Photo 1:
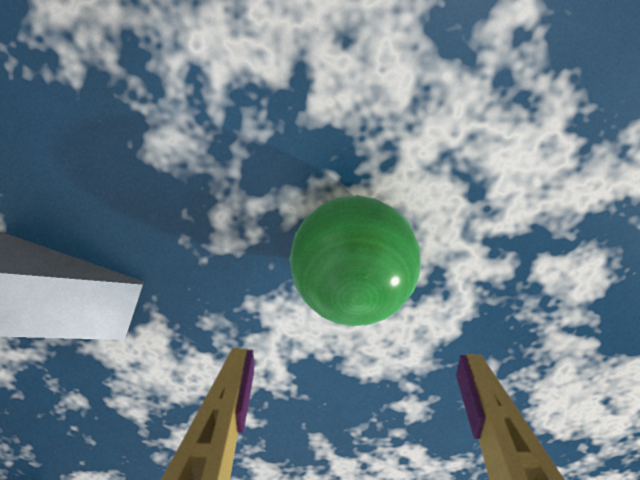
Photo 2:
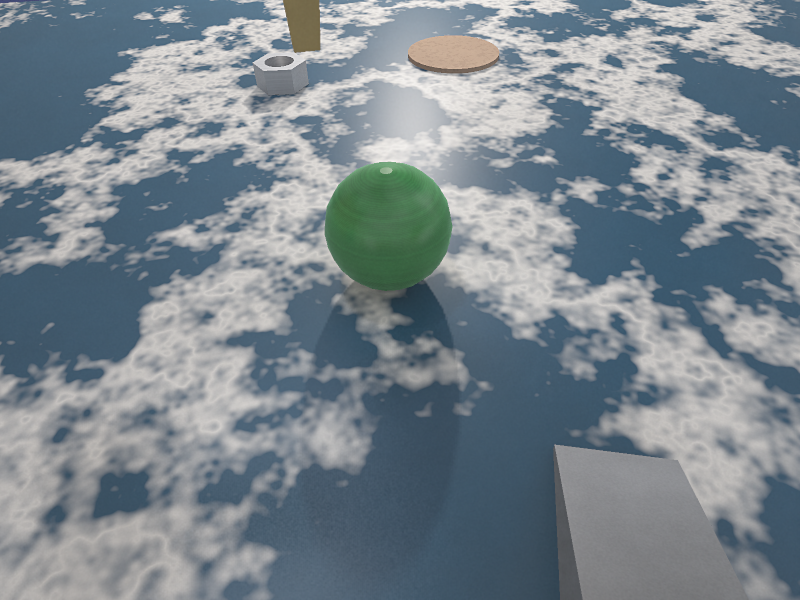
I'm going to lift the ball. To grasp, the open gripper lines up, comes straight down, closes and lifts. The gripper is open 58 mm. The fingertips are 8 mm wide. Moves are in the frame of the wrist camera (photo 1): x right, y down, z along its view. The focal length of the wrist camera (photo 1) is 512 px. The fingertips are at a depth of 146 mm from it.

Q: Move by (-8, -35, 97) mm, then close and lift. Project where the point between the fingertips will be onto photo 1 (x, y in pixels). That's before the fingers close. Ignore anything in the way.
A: (325, 238)

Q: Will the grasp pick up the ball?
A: No

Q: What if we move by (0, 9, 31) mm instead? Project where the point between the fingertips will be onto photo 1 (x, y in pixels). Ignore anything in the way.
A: (349, 365)

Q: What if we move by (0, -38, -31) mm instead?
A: (365, 226)

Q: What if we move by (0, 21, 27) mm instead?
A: (350, 405)

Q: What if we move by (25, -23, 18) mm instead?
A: (429, 277)

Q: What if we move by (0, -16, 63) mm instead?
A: (345, 286)

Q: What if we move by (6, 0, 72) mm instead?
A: (357, 321)

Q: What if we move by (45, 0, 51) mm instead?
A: (463, 330)
